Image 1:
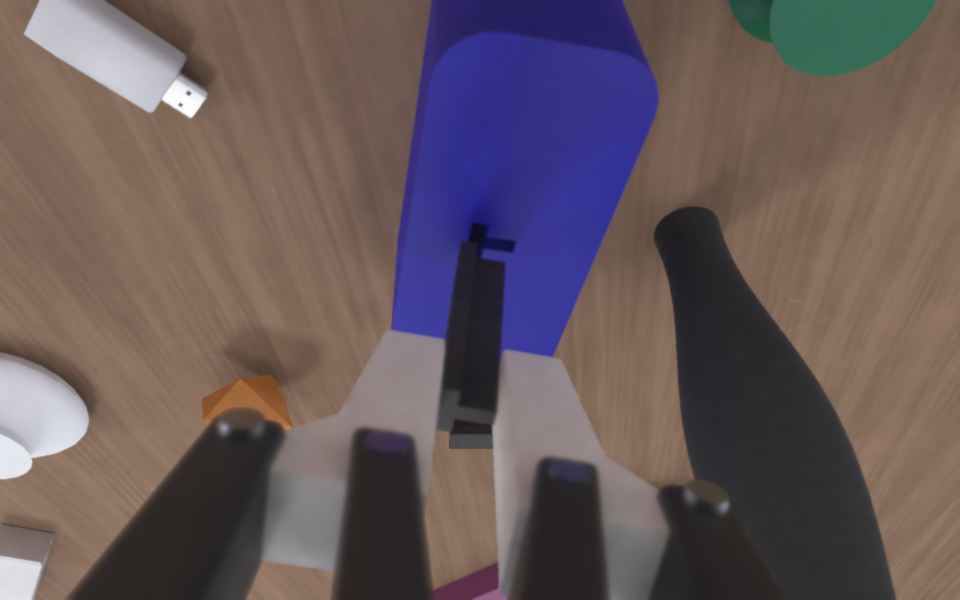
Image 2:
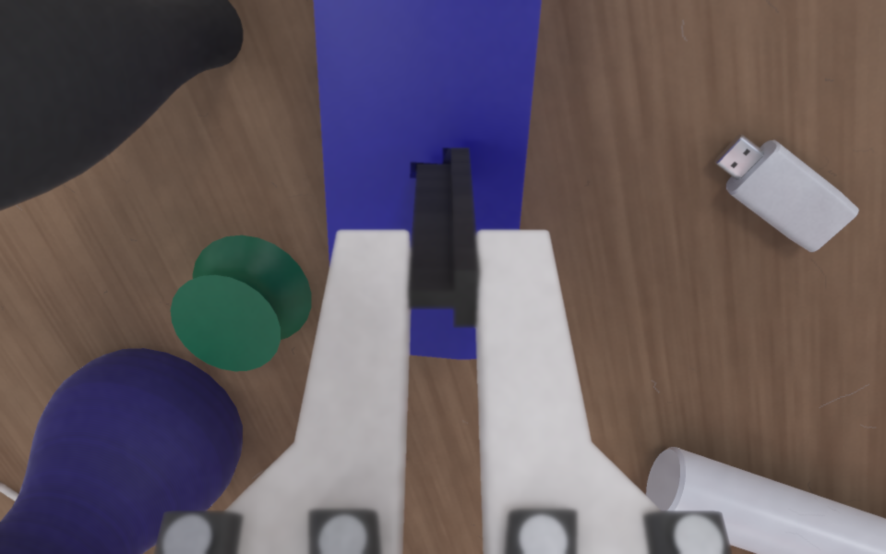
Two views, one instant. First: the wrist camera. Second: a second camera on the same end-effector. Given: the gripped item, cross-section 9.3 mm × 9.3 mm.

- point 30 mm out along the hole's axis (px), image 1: (499, 362)
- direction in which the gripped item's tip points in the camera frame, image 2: [0.00, -0.57, 0.82]

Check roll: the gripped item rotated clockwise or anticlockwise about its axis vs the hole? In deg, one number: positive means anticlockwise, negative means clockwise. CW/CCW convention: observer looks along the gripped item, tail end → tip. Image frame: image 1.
1

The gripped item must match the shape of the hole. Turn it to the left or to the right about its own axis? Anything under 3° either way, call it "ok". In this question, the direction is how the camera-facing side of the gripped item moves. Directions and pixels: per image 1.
ok
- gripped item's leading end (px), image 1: (480, 264)
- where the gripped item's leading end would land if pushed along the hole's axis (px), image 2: (445, 164)

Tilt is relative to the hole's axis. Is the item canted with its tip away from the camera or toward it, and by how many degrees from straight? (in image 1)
Tip away from the camera, 8°
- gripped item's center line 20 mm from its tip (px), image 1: (474, 331)
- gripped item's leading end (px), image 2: (442, 171)

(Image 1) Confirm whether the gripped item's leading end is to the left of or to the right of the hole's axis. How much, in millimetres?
2 mm left

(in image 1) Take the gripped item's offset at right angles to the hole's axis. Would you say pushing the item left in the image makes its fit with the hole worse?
Yes
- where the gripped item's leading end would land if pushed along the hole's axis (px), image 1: (480, 248)
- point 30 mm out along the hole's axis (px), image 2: (409, 236)

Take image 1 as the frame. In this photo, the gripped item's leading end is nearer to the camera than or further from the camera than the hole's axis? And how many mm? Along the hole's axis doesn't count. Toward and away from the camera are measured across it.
1 mm further

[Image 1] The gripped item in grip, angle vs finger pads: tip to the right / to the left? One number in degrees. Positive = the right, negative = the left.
0

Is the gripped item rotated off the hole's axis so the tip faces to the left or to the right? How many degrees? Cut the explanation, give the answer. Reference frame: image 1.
5° right
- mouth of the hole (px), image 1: (491, 244)
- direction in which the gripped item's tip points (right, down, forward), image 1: [0.06, -0.63, 0.78]
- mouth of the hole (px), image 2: (434, 171)
